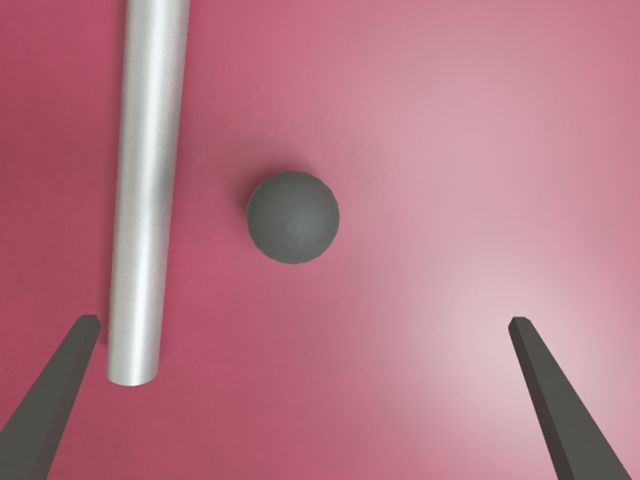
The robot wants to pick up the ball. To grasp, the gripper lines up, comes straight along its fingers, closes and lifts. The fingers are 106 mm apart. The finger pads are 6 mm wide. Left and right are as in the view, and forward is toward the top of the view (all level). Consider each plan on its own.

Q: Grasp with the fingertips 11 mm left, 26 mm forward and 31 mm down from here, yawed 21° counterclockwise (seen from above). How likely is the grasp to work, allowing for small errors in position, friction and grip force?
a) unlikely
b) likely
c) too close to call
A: a

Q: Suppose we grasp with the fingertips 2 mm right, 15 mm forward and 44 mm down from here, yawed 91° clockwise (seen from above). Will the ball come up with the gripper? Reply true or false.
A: true

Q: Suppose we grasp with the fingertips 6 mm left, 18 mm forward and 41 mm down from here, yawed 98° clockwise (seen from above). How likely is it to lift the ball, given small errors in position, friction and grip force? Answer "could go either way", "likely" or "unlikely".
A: likely

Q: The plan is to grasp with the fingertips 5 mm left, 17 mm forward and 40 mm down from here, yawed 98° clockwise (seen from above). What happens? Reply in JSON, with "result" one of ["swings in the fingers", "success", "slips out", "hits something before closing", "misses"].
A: {"result": "success"}
